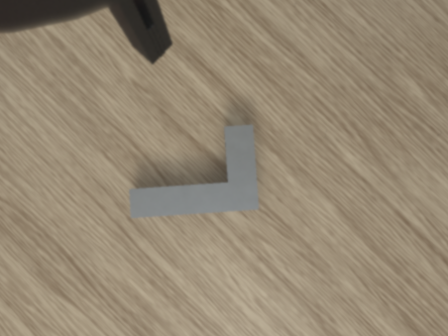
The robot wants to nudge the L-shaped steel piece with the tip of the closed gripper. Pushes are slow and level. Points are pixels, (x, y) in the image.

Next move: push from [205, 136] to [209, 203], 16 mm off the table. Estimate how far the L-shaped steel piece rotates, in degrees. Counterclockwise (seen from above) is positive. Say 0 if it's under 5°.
0
